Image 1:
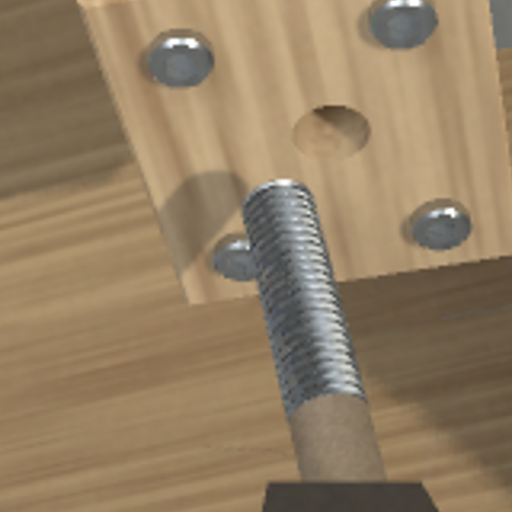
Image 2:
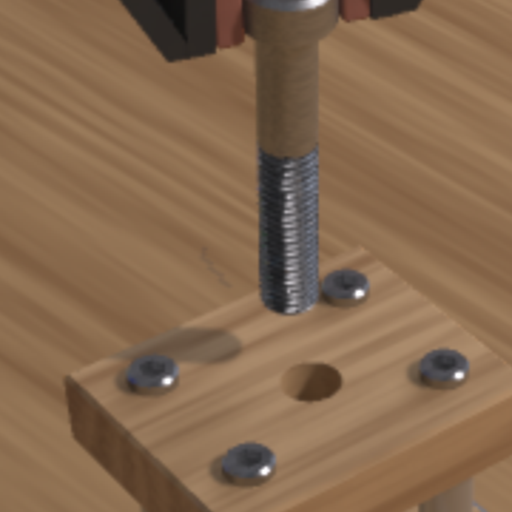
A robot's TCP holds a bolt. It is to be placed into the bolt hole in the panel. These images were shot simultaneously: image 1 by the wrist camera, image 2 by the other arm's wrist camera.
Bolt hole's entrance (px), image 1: (331, 133)
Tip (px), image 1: (277, 203)
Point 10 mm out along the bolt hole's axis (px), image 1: (341, 242)
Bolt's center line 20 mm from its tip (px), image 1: (337, 451)
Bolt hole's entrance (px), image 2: (311, 381)
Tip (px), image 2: (289, 297)
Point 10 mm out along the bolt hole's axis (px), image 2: (305, 289)
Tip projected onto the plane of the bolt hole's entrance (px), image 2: (293, 355)
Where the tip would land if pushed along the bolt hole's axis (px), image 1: (273, 134)
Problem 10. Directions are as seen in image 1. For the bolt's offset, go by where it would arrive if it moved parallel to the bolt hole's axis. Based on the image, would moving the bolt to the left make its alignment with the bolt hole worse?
Yes
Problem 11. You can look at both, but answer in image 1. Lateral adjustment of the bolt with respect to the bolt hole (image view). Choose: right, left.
Right
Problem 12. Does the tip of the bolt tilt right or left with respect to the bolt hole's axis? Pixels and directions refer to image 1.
Left
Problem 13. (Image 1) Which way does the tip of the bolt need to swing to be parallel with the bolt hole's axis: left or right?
Right
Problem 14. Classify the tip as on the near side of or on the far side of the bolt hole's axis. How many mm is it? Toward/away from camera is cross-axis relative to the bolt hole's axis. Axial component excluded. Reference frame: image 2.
Far side, 3.7 mm
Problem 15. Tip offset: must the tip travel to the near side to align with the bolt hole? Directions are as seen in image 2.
Yes
